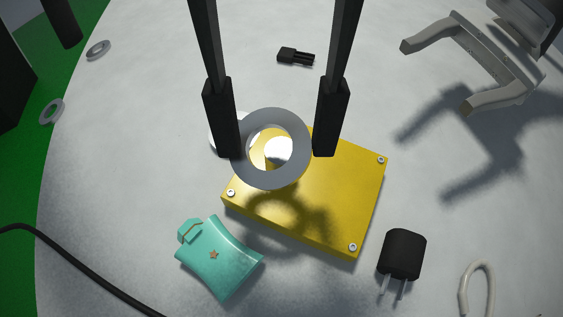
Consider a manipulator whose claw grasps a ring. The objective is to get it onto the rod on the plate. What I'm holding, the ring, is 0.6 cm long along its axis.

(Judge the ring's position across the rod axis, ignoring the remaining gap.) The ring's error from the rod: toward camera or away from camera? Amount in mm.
Toward camera, 11 mm.
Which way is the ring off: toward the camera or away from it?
Toward the camera, 11 mm.
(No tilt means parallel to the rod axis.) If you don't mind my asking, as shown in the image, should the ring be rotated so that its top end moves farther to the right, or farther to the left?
Its top end should move 11° farther to the right.
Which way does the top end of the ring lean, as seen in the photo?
Left
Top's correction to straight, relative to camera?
19° away from the camera.
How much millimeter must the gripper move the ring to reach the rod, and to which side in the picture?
6 mm to the right
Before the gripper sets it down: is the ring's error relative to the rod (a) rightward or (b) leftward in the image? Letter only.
b
